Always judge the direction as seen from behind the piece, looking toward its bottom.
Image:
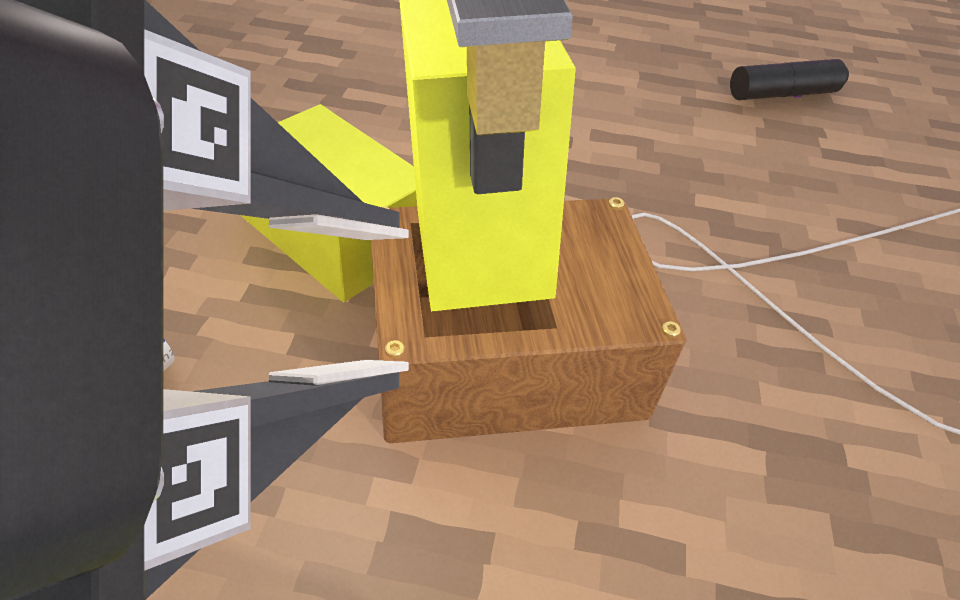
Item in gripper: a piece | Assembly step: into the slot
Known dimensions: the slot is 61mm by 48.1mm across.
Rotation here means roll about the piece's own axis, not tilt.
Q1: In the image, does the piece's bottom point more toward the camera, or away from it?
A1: Away
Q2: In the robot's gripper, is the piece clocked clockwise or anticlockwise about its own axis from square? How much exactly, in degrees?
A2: 0.0°
